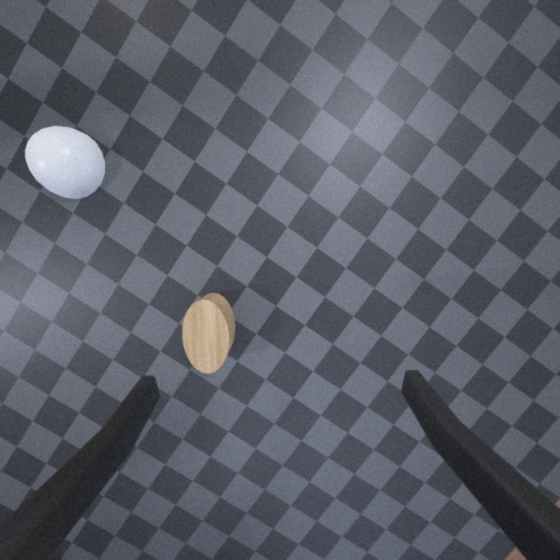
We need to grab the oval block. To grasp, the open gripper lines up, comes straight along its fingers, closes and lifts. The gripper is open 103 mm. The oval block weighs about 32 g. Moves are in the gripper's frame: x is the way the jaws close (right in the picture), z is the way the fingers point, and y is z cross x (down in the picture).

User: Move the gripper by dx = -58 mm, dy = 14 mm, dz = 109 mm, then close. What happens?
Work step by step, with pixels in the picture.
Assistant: Open fingertips: [146, 302] and [271, 299]
Their height above the table: 17 mm
Way in: clear.
The fingers overlap it by 16 mm from their tips.
Width at the pads: 29 mm
Once gripped, the pads press on it about 25° from head-on.
Weight: about 32 g
Center of mass: [210, 331]
The pads can hold that.
Answer: It's held firmly, and lifts cleanly.

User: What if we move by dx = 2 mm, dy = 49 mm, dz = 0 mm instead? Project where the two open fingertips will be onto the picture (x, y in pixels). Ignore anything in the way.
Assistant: [180, 464] and [390, 460]

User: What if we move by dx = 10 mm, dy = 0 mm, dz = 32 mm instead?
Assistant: [202, 341] and [395, 337]

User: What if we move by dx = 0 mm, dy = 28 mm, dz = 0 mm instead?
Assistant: [169, 434] and [393, 429]
